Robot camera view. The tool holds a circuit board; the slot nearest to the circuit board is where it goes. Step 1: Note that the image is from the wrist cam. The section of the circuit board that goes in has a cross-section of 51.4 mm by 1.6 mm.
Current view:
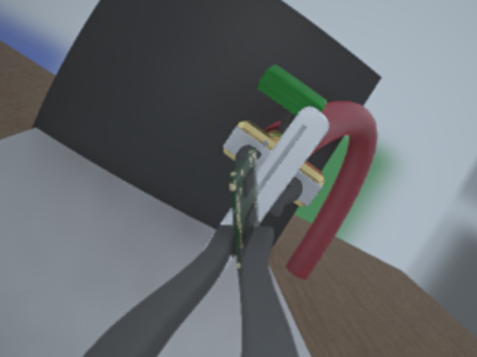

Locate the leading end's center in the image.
(256, 207)

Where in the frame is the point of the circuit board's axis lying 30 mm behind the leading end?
(239, 246)

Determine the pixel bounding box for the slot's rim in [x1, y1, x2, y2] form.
[250, 123, 307, 199]

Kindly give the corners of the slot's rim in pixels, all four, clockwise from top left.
(302, 123), (307, 127), (254, 199), (250, 196)

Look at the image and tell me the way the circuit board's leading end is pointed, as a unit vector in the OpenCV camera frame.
[0.05, -0.36, 0.93]

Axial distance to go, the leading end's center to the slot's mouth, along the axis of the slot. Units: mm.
Hard to tell from nearly end-on: about 50 to 71 mm. A side view would help.

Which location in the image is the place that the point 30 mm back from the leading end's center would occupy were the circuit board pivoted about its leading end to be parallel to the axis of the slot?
(244, 236)

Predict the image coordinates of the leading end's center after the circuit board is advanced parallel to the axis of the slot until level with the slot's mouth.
(271, 174)

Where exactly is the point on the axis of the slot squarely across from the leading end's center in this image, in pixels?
(264, 192)

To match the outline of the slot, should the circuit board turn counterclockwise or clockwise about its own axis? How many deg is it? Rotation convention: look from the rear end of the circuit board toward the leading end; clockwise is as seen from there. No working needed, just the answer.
clockwise, 35°

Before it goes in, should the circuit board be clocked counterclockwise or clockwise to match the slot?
clockwise

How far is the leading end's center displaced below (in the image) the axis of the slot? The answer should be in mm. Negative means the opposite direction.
6.6

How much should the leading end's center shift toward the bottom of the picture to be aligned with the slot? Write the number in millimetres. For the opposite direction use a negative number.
-6.6

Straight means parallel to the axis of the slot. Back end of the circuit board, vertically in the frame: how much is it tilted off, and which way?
7°, down
